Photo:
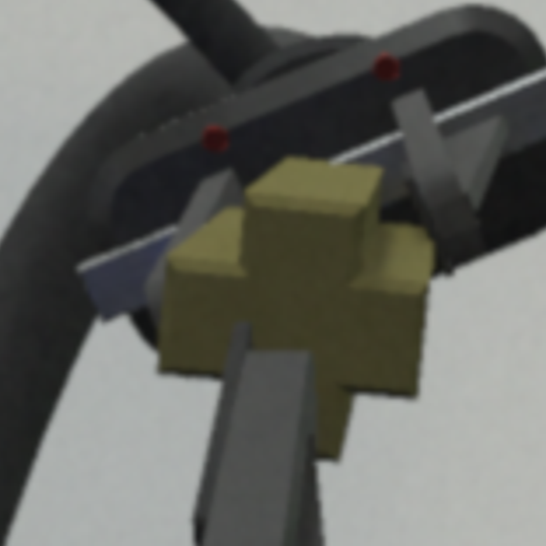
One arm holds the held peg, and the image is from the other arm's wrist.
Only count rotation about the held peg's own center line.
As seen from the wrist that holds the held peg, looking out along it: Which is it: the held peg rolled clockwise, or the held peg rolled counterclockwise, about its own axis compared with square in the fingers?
Counterclockwise

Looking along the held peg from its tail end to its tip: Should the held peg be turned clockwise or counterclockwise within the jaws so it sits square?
Clockwise
